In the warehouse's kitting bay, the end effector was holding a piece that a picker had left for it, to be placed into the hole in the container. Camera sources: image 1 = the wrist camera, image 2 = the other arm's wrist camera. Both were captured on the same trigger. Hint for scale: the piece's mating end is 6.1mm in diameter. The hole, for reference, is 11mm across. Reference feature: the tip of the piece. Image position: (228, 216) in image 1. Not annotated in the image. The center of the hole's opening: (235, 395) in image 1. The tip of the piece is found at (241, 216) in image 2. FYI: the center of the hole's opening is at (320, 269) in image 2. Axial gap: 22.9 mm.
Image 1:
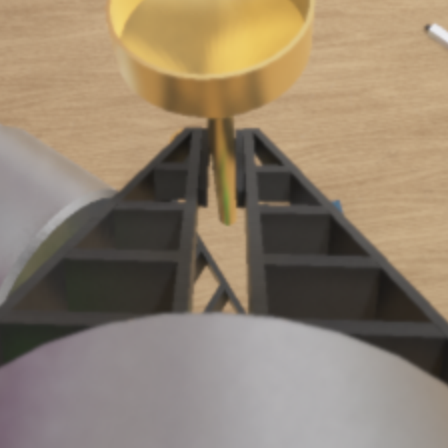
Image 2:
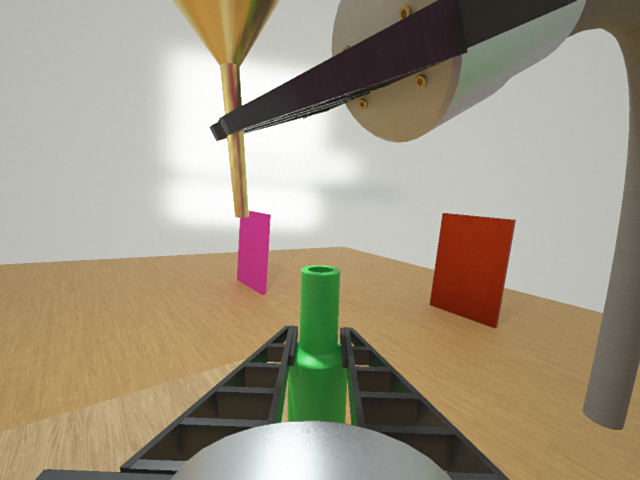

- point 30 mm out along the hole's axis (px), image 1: (238, 369)
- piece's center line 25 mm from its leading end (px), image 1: (223, 164)
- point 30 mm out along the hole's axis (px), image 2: (322, 198)
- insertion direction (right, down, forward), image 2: [-0.03, 0.99, 0.13]
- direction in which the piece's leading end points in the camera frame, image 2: [0.02, 0.97, 0.23]
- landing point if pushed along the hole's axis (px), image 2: (242, 280)
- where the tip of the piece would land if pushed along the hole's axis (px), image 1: (227, 247)

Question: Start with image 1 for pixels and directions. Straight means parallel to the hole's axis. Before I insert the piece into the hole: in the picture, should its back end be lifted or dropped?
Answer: Dropped

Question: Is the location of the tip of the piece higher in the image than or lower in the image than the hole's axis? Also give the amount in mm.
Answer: 34.6 mm higher

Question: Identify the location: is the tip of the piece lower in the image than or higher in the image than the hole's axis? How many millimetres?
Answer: 34.6 mm higher

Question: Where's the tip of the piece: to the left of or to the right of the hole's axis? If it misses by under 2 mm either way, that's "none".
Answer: none

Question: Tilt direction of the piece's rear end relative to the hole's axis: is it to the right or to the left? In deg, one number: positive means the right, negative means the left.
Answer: -3

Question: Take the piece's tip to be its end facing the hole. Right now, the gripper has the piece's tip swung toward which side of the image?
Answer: Right

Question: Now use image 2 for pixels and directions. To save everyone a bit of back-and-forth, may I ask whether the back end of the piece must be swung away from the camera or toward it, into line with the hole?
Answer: Away

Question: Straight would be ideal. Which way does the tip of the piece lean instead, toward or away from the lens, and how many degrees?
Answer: Away from the lens, 5°
